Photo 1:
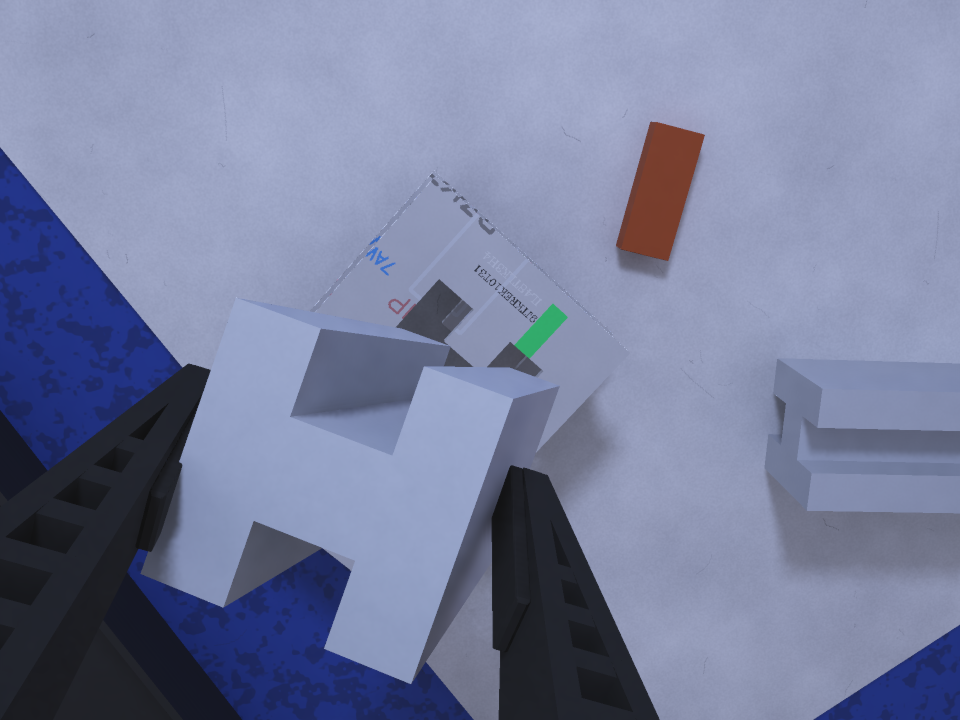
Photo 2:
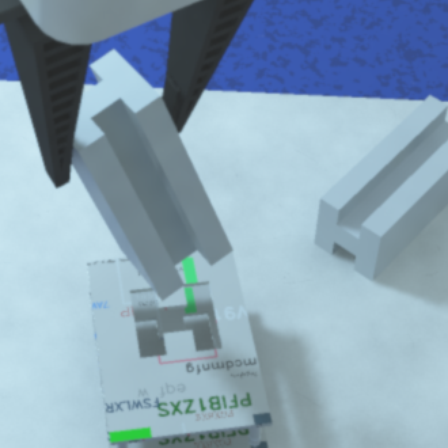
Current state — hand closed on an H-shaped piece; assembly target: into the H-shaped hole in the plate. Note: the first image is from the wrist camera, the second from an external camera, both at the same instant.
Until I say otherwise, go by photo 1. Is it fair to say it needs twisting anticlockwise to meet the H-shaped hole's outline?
No
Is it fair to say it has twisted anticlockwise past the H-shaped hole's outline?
Yes
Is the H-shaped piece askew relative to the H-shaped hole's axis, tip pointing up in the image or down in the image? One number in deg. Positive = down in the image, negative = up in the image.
14
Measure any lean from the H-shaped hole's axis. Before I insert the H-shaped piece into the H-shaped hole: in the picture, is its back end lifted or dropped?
Lifted
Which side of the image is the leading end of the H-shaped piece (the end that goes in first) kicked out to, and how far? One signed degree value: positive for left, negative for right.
-11°
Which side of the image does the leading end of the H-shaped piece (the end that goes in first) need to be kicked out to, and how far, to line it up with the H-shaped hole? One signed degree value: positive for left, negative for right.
11°
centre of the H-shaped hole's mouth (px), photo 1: [444, 377]
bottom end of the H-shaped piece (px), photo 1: [451, 436]
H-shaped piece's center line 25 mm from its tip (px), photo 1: [430, 444]
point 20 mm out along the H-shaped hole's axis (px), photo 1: [447, 397]
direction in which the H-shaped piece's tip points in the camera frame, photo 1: [0.13, 0.00, 0.99]
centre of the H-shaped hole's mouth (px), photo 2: [175, 318]
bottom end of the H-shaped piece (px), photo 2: [176, 250]
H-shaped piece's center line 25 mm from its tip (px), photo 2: [157, 214]
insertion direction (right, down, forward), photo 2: [0.03, 0.69, 0.73]
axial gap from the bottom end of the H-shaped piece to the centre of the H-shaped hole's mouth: 51.0 mm
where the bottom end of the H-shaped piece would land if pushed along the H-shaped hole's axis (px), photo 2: [175, 318]
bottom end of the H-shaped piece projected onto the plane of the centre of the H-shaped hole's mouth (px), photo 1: [444, 377]
